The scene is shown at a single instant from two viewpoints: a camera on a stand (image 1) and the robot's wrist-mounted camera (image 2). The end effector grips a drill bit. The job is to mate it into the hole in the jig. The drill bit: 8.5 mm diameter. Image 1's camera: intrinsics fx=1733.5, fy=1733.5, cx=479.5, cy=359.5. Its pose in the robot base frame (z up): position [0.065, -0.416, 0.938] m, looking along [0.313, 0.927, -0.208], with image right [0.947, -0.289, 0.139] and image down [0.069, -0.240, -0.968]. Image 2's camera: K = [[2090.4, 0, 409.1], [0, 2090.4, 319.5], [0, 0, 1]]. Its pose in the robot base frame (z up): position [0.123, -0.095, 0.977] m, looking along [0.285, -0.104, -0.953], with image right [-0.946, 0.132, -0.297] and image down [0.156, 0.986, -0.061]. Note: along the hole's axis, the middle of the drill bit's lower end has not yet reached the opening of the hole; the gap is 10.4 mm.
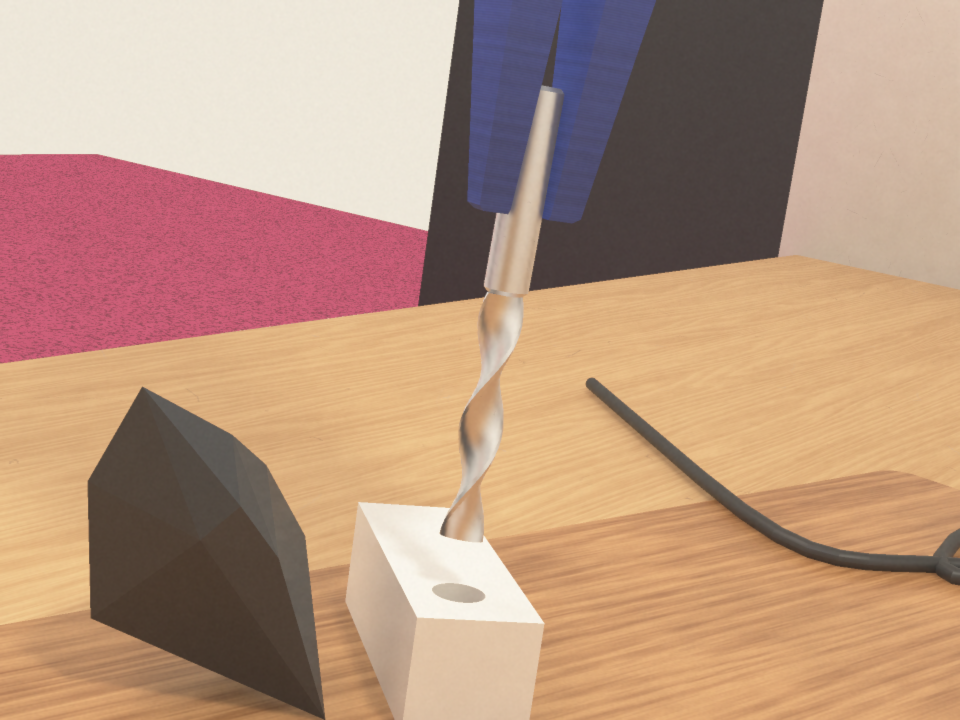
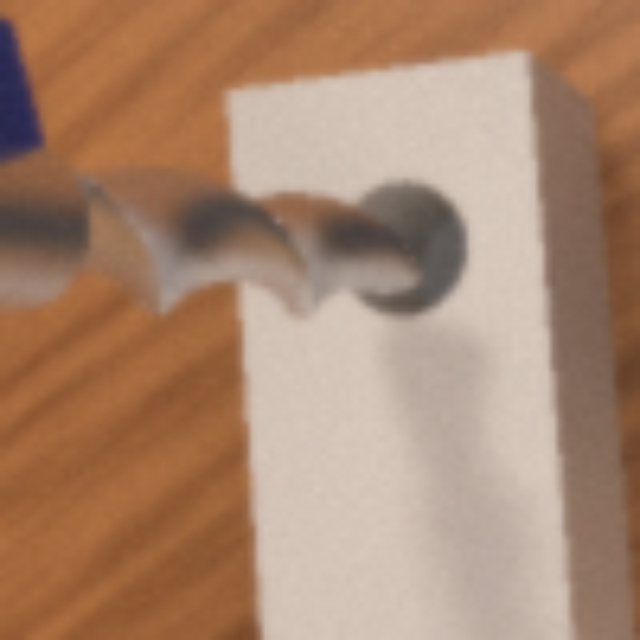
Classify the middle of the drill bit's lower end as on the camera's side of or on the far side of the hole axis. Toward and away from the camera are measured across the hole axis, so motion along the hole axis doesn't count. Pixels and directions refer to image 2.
camera's side
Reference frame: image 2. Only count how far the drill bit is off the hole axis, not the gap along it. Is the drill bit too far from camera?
No
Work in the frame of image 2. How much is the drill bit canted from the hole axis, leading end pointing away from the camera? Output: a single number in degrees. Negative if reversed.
-2
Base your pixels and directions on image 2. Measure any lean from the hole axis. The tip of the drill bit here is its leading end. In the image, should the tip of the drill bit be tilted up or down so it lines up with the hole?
down
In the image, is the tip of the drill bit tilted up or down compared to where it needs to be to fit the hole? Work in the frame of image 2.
up
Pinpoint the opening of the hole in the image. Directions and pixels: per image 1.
(458, 592)
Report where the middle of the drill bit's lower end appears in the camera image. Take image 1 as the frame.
(461, 537)
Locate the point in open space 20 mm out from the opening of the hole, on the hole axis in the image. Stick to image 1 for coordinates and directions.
(473, 493)
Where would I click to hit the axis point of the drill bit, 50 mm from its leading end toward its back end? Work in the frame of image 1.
(507, 283)
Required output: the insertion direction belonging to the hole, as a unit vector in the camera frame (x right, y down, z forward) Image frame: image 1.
[-0.14, 0.97, 0.21]
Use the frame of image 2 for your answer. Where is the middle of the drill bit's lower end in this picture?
(367, 264)
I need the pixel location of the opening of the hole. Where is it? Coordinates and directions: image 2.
(402, 248)
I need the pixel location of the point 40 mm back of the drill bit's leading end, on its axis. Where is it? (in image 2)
(99, 234)
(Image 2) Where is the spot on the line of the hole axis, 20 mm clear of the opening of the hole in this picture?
(312, 220)
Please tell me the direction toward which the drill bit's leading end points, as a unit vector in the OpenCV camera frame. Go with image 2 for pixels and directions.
[0.34, 0.01, 0.94]
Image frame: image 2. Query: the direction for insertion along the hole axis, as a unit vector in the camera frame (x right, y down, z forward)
[0.30, 0.06, 0.95]
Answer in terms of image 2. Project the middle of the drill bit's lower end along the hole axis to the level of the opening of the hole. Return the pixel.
(410, 276)
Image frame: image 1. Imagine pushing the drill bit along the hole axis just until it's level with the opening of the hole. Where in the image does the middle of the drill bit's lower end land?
(453, 588)
